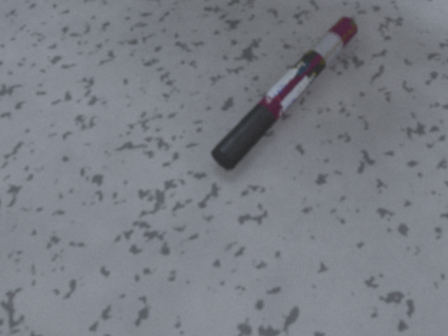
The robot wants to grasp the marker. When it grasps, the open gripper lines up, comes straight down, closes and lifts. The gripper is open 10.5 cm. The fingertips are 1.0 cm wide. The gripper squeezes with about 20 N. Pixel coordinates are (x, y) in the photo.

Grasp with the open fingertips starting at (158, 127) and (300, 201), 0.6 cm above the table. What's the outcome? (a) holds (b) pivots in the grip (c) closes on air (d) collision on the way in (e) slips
a
